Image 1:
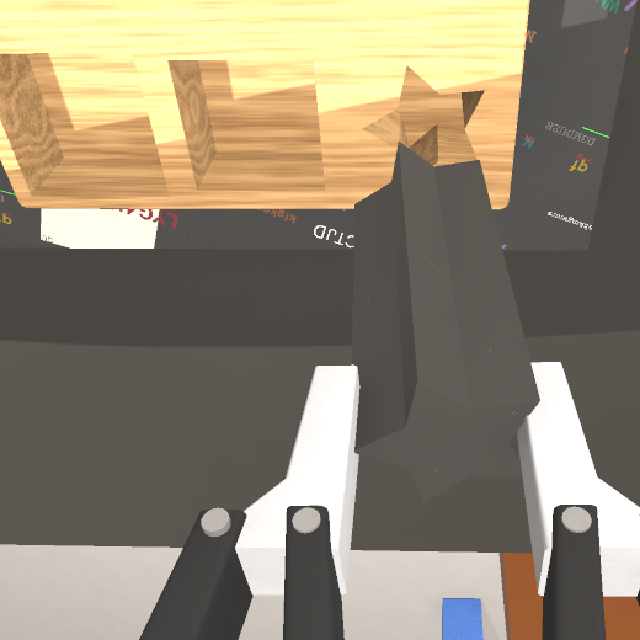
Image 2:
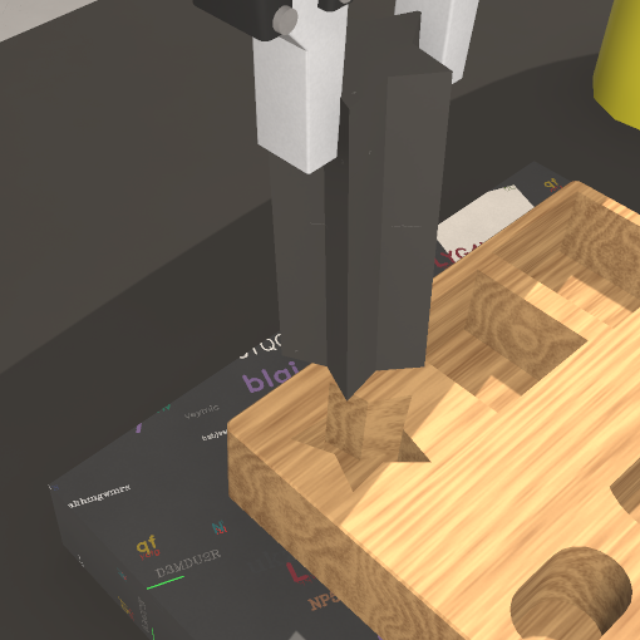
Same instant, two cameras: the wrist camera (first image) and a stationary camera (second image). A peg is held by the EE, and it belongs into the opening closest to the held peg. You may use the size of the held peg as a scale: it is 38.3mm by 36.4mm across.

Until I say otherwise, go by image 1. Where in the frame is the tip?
(423, 199)
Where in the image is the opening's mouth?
(427, 129)
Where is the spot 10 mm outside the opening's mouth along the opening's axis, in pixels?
(428, 143)
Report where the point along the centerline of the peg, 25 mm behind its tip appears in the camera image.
(429, 249)
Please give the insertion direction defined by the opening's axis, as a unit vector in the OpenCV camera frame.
[0.03, -0.65, 0.76]
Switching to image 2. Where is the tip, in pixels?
(354, 343)
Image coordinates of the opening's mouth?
(363, 432)
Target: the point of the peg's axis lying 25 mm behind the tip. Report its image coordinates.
(355, 278)
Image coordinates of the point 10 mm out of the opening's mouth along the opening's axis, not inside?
(366, 410)
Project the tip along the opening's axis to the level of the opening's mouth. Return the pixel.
(346, 413)
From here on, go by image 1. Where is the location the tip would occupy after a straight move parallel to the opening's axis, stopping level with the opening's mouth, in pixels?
(423, 152)
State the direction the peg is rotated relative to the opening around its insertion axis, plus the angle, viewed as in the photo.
counterclockwise, 2°
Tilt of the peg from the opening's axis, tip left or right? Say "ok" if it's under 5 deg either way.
ok
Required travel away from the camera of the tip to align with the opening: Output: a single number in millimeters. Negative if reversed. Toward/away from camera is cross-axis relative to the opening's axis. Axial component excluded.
-8.0
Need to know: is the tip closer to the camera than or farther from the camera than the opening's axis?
farther
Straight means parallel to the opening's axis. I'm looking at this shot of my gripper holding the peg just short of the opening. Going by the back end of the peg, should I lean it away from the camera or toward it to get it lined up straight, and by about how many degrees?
Toward the camera, 2°
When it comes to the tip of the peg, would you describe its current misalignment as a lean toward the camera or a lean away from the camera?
Toward
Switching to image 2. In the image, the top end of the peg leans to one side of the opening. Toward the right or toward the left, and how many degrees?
Toward the left, 4°
